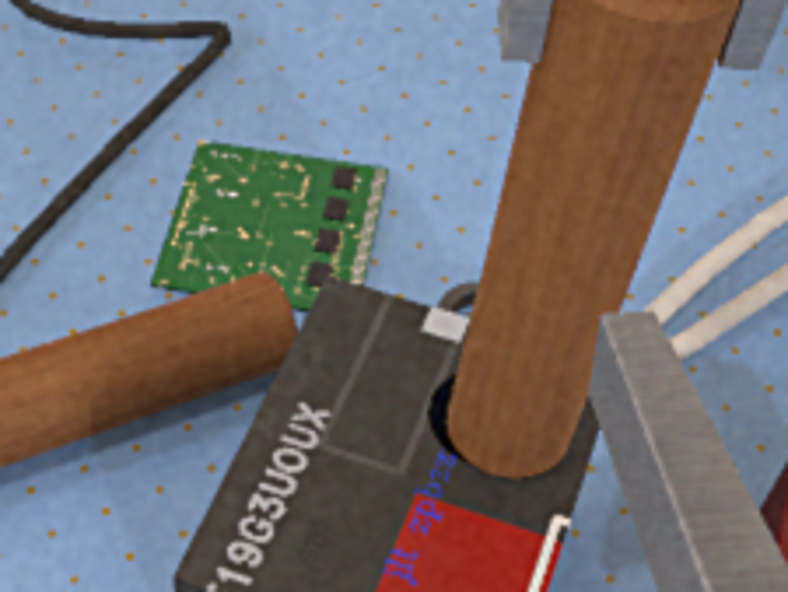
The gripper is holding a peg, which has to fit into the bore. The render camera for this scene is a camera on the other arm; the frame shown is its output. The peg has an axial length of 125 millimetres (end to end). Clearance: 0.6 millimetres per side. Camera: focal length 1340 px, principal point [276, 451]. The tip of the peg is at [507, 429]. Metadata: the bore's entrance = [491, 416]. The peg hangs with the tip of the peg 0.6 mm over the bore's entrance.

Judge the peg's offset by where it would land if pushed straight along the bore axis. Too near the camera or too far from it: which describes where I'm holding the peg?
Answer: Too near the camera.
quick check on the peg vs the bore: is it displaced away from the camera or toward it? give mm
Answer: toward the camera, 3 mm
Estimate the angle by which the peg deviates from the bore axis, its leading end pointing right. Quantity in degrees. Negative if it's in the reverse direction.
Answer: -1
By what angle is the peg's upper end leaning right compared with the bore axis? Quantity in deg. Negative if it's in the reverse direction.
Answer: 1
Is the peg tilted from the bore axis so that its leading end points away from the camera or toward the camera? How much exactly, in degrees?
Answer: away, 1°
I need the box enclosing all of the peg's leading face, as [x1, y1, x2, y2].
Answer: [453, 385, 561, 475]
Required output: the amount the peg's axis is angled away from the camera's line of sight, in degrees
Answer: 36°
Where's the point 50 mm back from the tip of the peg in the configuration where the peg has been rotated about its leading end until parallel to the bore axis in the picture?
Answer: [547, 278]
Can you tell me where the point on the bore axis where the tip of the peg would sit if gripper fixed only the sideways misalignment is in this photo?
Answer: [491, 415]
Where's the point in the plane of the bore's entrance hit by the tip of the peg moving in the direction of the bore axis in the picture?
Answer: [507, 430]
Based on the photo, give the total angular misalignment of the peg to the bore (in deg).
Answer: 2°
